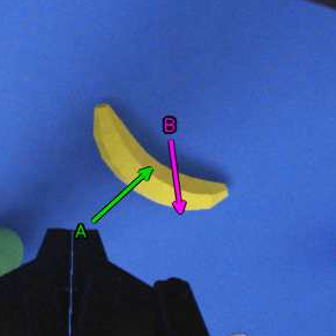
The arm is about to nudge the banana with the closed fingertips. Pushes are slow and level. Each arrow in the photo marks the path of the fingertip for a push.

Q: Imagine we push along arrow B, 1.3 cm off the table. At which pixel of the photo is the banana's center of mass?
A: (152, 171)

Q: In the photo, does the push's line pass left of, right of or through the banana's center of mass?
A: Right of it

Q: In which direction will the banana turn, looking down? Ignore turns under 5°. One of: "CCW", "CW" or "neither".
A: CW
